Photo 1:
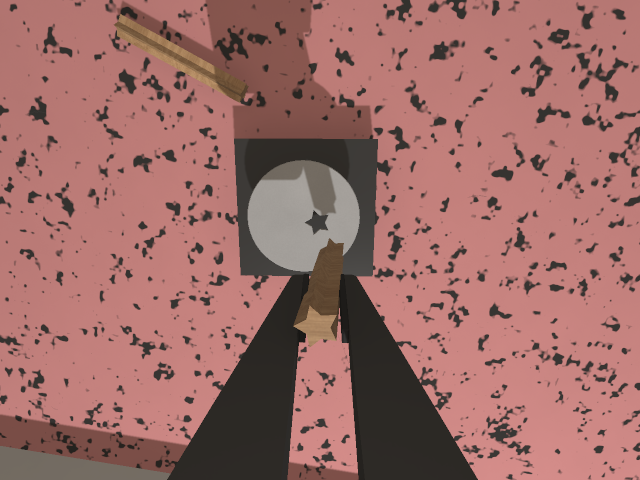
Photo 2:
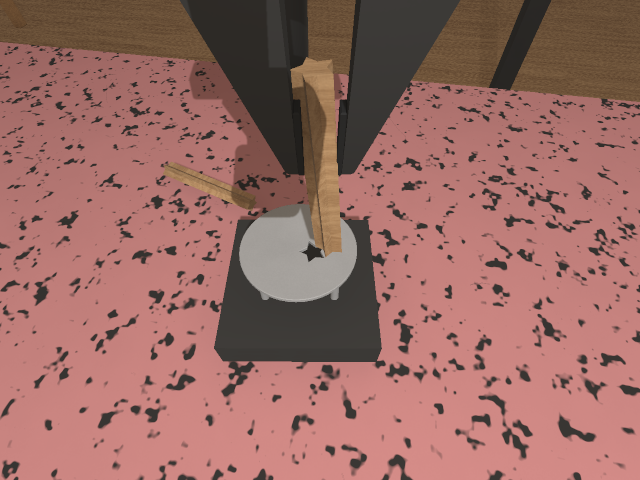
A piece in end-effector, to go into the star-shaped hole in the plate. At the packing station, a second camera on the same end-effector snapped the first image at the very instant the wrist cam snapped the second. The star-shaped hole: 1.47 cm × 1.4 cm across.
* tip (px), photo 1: (333, 250)
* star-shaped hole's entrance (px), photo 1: (317, 222)
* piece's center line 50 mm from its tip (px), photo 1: (326, 281)
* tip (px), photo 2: (329, 245)
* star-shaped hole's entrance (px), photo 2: (313, 250)
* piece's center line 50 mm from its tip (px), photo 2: (322, 170)
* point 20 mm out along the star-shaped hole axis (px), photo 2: (312, 228)
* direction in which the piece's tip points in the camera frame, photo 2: [0.08, 0.59, 0.80]
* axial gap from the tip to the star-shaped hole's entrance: 20.8 mm
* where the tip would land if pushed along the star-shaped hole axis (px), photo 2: (329, 268)
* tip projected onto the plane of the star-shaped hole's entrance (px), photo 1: (332, 241)

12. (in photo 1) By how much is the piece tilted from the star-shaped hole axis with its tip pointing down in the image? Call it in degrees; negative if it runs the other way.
0

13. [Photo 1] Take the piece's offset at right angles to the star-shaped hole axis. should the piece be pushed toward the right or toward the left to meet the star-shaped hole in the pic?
toward the left

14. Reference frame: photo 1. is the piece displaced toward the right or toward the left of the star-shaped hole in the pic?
toward the right

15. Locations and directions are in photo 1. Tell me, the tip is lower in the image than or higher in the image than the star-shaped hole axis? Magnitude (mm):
lower, 11.5 mm

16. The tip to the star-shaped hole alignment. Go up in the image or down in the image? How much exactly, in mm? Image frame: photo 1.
up, 11.5 mm

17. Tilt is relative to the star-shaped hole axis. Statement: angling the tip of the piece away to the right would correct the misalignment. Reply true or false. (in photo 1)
false

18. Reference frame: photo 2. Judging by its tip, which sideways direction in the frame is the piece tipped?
Right

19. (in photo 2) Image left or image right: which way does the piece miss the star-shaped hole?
Image right

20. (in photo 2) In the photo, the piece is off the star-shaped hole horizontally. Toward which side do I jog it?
The left side
